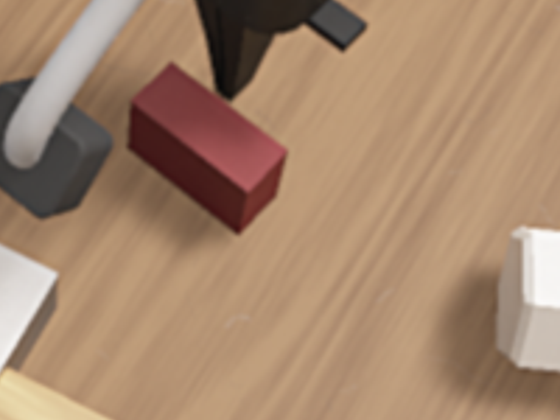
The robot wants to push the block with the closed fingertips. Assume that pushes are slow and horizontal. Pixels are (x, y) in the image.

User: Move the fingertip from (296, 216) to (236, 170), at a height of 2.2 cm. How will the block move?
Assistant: It slides along with almost no turn.
